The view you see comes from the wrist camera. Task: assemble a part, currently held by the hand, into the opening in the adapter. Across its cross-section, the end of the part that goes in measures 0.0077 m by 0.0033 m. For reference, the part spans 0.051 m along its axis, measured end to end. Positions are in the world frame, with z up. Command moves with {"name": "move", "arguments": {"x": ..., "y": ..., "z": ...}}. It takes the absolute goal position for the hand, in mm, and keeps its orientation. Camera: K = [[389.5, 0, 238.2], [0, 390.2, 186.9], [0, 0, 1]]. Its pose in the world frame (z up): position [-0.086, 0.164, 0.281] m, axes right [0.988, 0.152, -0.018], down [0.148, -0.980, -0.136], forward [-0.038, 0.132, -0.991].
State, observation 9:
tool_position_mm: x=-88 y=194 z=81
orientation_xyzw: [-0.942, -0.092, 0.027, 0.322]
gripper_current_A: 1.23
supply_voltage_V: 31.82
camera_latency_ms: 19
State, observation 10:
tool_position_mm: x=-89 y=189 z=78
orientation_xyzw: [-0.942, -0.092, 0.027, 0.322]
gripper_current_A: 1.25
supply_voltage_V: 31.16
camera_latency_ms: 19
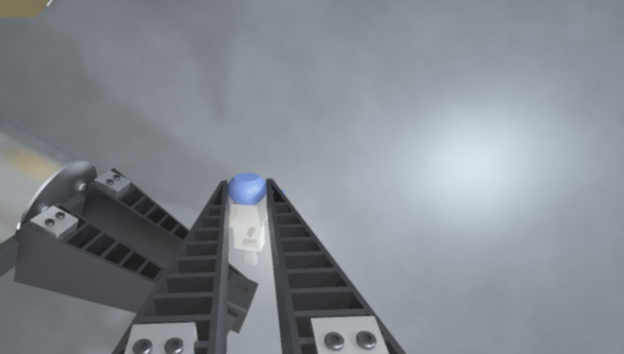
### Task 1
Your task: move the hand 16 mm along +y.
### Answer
{"name": "move", "arguments": {"x": -89, "y": 205, "z": 78}}
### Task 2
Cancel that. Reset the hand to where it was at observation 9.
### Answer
{"name": "move", "arguments": {"x": -88, "y": 194, "z": 81}}
